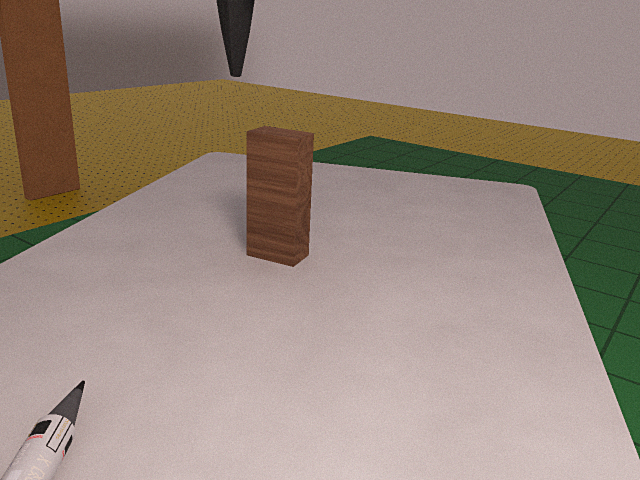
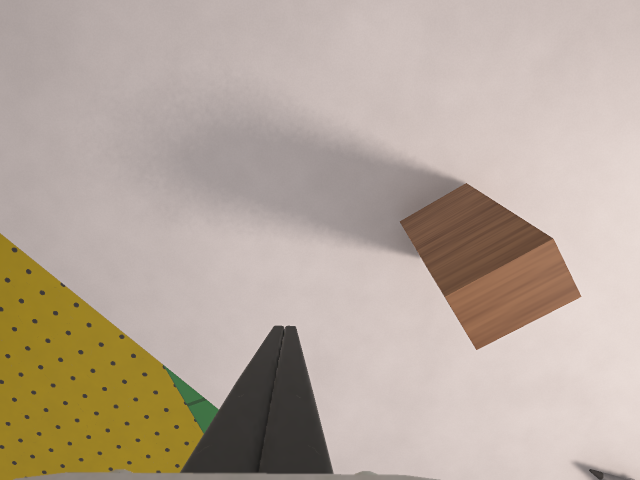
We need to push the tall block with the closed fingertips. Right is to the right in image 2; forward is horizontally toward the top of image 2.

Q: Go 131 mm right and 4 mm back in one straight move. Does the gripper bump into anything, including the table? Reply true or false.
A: false
